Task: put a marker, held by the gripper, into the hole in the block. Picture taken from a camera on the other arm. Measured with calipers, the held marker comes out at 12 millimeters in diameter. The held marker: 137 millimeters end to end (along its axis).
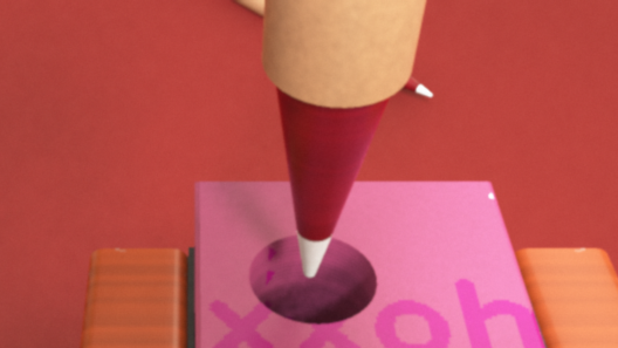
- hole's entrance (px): [312, 277]
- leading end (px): [309, 272]
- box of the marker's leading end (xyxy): [303, 268, 315, 277]
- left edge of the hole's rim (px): [249, 269]
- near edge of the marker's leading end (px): [308, 277]
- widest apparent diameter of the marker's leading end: 12 px
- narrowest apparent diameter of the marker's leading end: 9 px
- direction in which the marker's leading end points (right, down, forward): [0.01, 0.61, 0.79]
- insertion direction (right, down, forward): [0.00, 0.67, 0.74]
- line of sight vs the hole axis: 46°
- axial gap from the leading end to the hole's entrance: 1 mm
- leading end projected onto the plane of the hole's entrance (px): [309, 277]
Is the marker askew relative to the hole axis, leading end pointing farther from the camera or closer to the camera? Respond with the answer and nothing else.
farther
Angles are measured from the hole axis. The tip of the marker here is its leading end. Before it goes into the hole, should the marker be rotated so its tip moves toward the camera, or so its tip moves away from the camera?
It should be rotated so its tip moves toward the camera.
